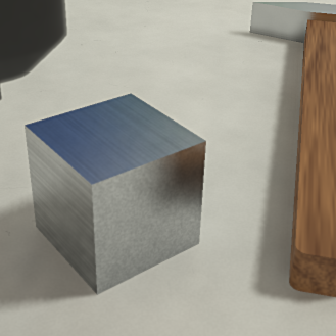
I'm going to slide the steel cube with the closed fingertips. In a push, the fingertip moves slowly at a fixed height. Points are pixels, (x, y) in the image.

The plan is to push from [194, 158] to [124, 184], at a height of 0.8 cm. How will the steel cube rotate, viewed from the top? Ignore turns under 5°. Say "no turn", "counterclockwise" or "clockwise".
counterclockwise
